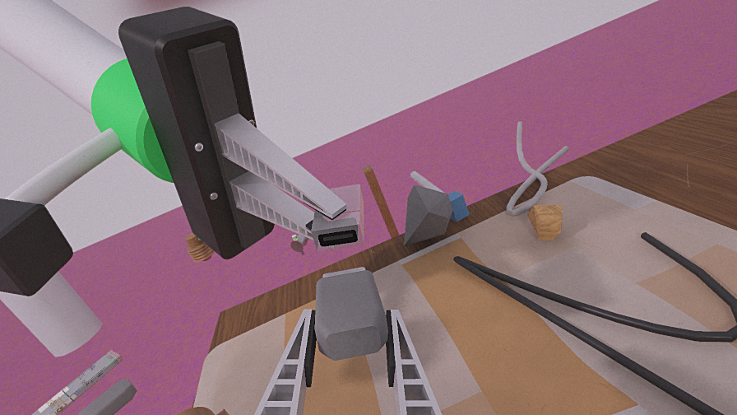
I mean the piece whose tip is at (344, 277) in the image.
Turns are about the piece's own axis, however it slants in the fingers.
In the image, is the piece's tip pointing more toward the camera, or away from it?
away
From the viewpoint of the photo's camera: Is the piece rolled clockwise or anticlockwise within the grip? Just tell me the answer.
anticlockwise
